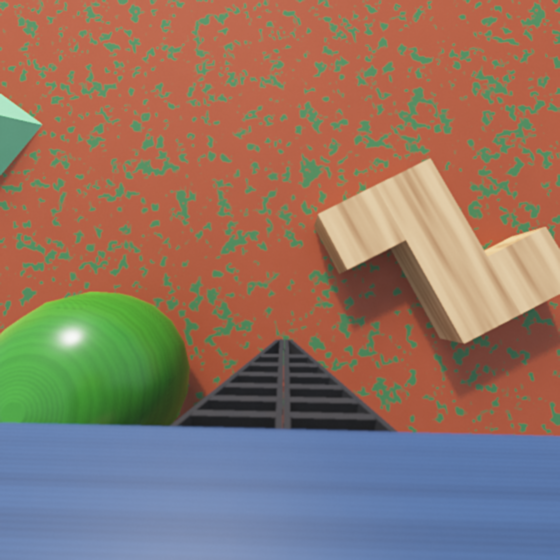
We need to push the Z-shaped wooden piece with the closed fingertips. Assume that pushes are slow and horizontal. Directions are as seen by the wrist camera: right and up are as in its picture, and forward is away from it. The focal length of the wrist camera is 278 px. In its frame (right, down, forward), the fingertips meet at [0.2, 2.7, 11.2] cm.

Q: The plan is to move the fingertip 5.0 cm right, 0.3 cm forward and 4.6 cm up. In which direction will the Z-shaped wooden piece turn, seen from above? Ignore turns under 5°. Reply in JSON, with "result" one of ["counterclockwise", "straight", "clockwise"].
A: {"result": "clockwise"}

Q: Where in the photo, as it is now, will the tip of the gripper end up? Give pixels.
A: [403, 232]

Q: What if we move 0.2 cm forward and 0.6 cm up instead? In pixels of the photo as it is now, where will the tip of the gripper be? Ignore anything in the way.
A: [283, 330]
